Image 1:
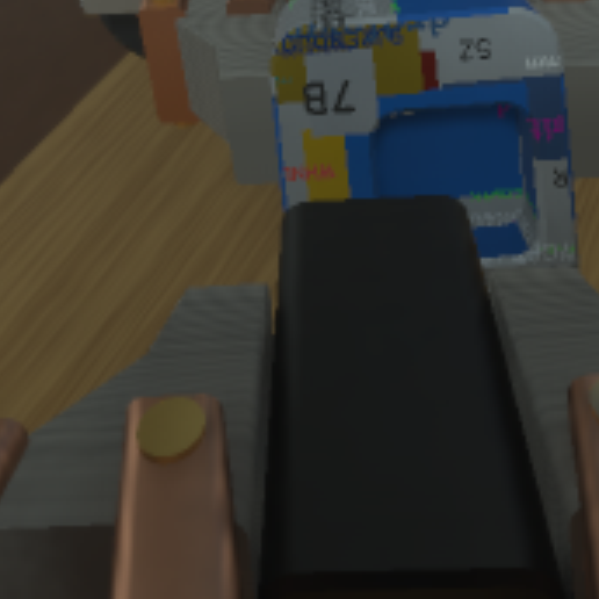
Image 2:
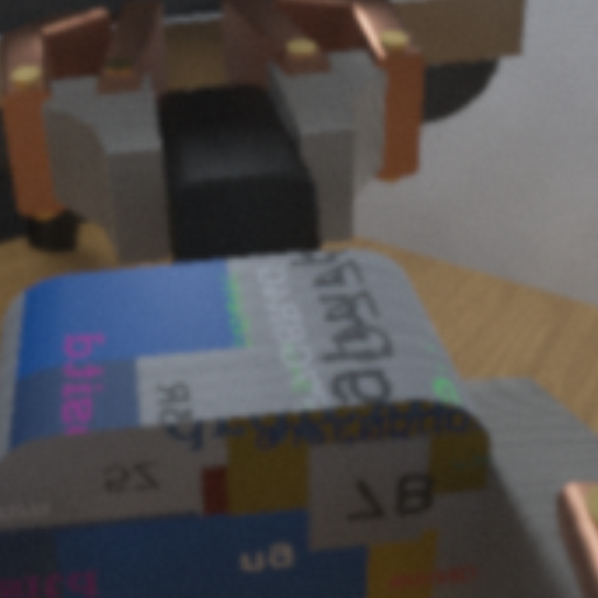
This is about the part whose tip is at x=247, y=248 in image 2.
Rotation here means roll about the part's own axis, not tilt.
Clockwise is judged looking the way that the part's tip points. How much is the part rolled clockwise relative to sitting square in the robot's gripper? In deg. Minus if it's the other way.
-0.1
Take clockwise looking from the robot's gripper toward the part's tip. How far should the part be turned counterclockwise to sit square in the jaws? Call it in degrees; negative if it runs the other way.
-0.1
